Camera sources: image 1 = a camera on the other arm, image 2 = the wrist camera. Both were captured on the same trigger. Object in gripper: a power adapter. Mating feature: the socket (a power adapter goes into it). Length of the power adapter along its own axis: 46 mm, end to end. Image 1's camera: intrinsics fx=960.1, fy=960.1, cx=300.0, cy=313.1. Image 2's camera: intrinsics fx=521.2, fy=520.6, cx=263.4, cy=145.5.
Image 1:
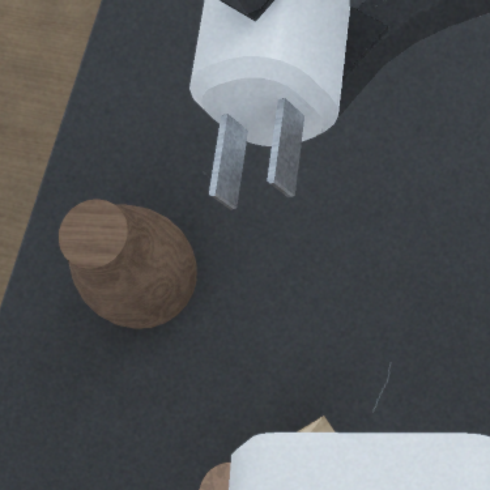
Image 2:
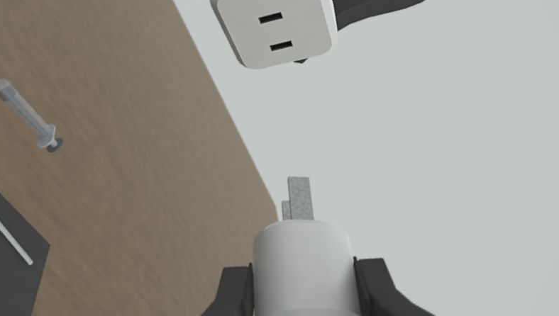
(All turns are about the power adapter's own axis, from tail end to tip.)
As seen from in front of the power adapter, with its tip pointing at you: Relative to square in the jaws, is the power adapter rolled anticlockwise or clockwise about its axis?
Anticlockwise
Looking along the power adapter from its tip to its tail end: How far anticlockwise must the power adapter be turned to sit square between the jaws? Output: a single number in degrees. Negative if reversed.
-11.8
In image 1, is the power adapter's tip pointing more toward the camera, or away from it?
Toward
